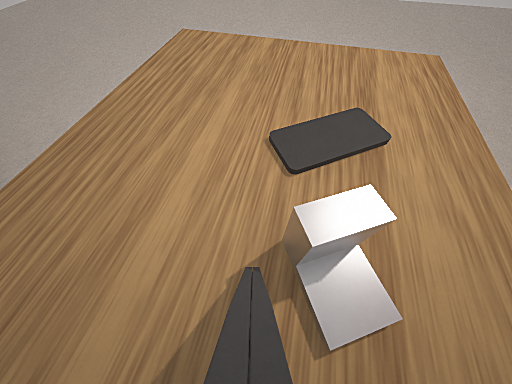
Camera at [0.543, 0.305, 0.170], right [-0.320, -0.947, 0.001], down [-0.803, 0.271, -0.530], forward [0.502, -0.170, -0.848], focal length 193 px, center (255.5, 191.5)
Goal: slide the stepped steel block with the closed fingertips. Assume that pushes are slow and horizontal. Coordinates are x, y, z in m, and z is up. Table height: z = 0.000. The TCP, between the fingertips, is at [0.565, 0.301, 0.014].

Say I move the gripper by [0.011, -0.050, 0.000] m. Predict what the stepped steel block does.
It slides, and turns clockwise by about 15° (seen from above).

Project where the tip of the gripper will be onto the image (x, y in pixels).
[306, 243]

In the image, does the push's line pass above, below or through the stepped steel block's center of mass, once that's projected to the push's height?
Above it
